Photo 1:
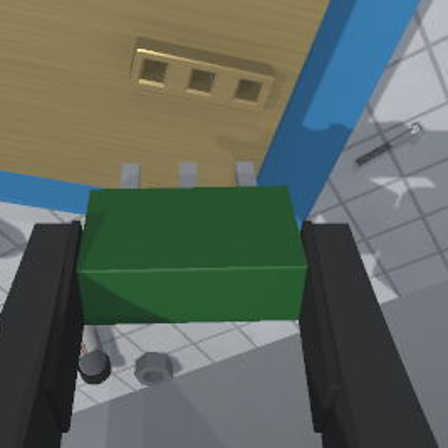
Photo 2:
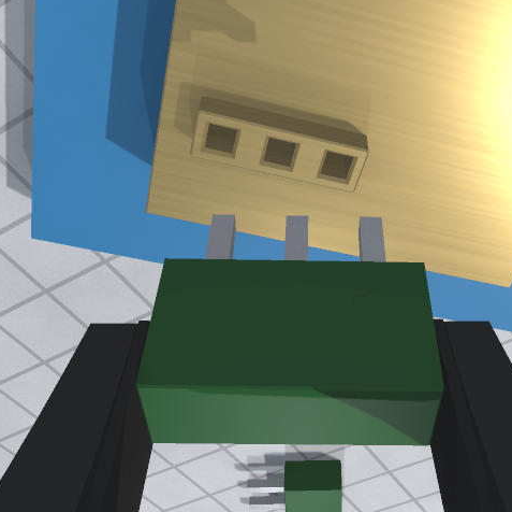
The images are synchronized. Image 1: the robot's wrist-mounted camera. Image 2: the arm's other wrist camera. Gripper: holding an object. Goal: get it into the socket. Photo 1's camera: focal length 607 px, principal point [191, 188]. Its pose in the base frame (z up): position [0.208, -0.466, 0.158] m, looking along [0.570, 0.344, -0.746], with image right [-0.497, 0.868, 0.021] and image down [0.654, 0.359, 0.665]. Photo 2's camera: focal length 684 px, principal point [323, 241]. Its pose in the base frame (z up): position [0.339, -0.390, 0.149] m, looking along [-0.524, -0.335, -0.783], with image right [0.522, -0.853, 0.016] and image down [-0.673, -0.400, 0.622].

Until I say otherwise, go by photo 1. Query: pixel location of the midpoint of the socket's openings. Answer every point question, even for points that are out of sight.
[202, 82]
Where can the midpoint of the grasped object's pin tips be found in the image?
[187, 169]
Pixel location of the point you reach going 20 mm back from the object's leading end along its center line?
[190, 231]
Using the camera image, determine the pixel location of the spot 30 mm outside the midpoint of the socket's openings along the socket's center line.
[206, 160]
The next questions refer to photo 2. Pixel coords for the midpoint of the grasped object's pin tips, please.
[297, 223]
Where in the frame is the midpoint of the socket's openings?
[279, 154]
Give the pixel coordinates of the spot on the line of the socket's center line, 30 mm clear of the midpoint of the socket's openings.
[273, 248]
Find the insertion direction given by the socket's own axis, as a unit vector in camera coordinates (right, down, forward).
[-0.02, -0.62, 0.78]
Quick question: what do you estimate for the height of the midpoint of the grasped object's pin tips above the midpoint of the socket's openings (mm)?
28.2
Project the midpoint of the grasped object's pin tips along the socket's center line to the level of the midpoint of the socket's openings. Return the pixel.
[299, 137]
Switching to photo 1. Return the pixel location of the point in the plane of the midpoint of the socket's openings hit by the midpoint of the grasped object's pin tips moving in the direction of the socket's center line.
[185, 96]
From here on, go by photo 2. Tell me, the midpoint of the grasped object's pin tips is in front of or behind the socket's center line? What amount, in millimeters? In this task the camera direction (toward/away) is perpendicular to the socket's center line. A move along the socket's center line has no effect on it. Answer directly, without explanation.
4.0 mm in front
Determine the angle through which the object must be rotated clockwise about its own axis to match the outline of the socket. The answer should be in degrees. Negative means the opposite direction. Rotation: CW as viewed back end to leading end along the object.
14
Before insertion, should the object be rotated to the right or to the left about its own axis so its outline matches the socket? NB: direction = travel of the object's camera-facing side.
Right
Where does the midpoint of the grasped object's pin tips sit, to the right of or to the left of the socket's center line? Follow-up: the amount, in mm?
3.8 mm right
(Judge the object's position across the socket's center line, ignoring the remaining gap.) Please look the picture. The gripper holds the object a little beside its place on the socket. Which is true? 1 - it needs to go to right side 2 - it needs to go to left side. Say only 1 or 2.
2
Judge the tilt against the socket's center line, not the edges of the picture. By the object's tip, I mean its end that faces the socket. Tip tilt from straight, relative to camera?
5° toward the camera.
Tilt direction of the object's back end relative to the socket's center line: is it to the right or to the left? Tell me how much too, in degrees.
0°
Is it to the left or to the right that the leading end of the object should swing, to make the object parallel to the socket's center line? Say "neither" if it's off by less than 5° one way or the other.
neither
